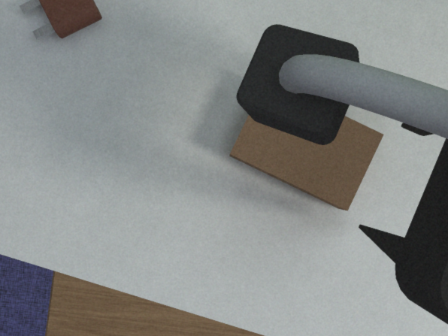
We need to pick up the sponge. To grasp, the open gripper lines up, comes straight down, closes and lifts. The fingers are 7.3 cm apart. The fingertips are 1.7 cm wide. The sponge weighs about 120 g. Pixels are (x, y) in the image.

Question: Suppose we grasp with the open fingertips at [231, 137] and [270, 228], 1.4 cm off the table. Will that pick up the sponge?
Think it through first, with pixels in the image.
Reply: Way in: a finger hits the sponge at [241, 131].
Answer: No
